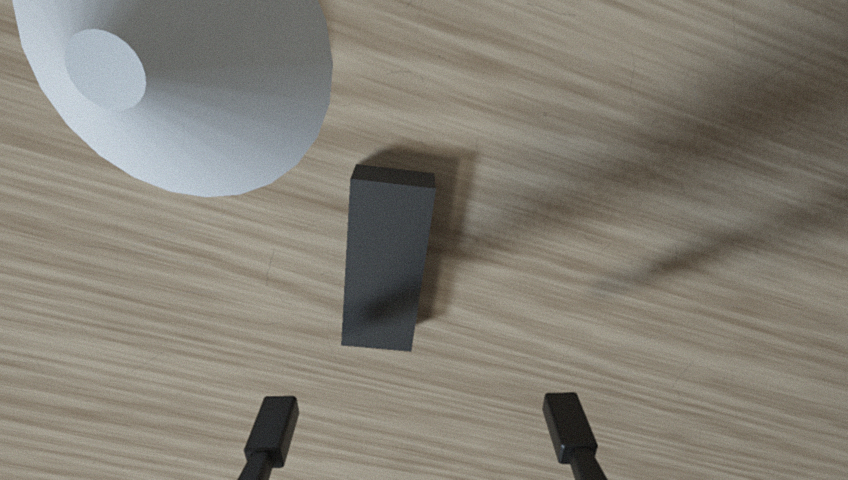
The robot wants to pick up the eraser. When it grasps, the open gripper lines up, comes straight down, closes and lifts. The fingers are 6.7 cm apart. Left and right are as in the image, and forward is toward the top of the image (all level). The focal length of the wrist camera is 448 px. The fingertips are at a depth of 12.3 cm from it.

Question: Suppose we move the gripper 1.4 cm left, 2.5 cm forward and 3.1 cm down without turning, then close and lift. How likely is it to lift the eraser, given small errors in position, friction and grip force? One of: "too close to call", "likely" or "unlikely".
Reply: likely

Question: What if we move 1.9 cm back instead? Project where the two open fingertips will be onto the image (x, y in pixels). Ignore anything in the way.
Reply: [308, 450] and [535, 447]

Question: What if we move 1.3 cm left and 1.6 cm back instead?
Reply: [260, 444] and [491, 441]

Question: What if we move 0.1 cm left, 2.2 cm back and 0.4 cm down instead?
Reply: [307, 446] and [528, 443]
